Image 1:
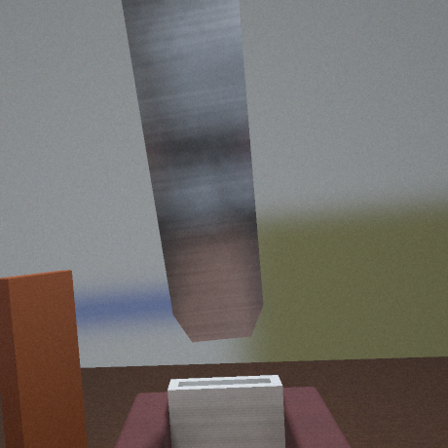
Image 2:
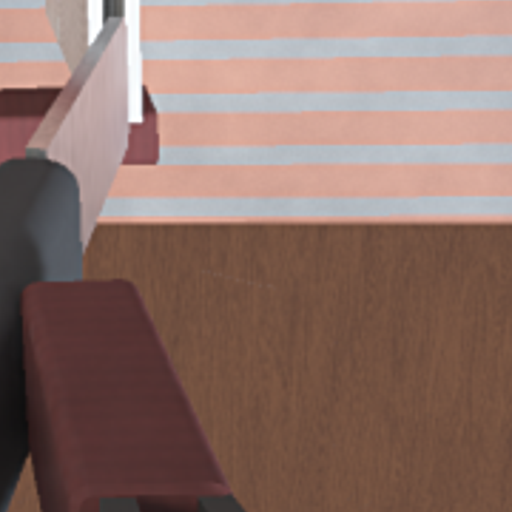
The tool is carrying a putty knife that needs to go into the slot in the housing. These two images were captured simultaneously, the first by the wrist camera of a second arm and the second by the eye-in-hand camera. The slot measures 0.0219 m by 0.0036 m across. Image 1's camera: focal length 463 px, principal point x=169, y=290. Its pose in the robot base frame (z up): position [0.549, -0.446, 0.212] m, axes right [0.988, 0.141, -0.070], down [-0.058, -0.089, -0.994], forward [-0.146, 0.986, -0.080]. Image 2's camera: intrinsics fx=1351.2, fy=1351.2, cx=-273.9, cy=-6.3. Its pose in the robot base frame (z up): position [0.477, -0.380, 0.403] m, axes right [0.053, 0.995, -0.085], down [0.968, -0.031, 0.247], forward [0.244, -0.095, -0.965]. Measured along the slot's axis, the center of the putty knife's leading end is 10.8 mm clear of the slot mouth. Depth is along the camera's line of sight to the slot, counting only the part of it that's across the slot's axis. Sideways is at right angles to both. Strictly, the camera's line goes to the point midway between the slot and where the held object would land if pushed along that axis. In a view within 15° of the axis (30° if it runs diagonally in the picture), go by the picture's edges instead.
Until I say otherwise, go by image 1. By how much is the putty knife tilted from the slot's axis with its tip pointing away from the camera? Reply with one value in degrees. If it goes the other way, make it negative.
16

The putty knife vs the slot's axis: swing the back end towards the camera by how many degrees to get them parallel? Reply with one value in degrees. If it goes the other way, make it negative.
-16

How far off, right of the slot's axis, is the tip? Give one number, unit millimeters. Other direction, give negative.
0.0

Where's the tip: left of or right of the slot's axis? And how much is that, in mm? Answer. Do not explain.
0.0 mm

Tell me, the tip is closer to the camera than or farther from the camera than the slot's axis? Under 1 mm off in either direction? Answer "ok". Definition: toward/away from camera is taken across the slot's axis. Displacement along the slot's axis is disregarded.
ok

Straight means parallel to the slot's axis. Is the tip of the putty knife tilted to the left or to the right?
The tip is tilted to the right.

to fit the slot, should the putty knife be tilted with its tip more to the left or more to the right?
left
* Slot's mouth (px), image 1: x=224, y=382
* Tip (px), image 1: x=221, y=338
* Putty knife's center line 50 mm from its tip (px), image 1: x=193, y=114
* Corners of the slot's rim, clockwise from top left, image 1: x=179, y=381, x=269, y=378, x=271, y=382, x=177, y=386
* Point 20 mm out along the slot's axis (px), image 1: x=218, y=299
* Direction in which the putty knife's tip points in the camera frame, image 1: [0.15, 0.91, 0.38]
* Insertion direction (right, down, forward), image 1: [0.07, 0.99, 0.11]
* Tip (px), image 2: x=124, y=68
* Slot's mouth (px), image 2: x=114, y=49
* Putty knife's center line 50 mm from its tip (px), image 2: x=74, y=169
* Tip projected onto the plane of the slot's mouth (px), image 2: x=114, y=49
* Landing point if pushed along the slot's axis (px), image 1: x=224, y=382

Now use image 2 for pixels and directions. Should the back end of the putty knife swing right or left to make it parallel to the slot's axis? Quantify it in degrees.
Right, 13°

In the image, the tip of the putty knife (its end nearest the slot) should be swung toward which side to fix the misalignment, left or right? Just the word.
left
